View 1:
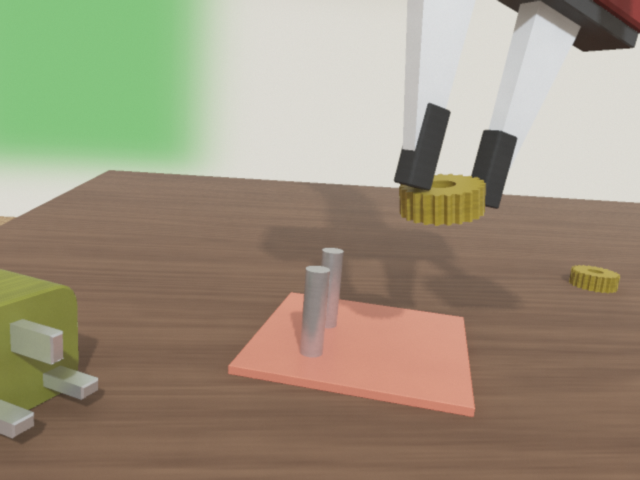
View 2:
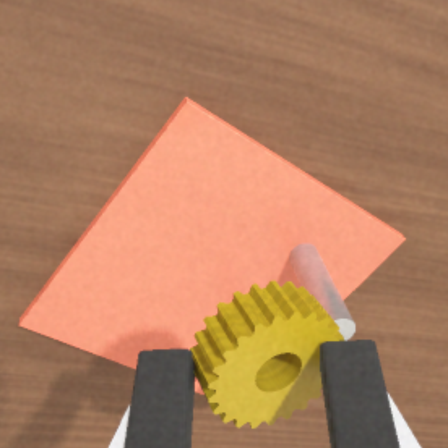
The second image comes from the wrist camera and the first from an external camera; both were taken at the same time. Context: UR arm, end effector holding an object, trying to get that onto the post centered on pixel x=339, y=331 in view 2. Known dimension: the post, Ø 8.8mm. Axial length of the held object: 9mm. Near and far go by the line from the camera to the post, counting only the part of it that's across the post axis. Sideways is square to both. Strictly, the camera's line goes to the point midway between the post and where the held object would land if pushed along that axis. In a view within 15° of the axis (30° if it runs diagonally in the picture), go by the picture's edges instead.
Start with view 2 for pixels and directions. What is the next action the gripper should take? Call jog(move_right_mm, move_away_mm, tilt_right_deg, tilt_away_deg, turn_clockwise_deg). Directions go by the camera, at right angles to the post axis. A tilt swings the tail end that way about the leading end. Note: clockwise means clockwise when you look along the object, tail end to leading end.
jog(17.3, 36.9, -12, -2, 0)
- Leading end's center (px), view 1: [441, 212]
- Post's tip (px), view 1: [317, 269]
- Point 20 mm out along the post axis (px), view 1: [322, 214]
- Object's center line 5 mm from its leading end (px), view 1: [441, 197]
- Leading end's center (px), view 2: [256, 338]
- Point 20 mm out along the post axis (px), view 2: [368, 392]
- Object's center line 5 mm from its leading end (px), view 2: [268, 356]
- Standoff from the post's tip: 26.5 mm
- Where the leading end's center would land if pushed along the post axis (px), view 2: [230, 254]
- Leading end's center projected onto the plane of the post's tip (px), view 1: [431, 289]
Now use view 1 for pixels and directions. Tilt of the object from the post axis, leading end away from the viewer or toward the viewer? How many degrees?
8° away
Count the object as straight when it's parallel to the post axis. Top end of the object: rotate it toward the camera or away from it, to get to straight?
Away
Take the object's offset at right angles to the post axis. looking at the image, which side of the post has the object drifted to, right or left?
right
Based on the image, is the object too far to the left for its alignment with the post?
No
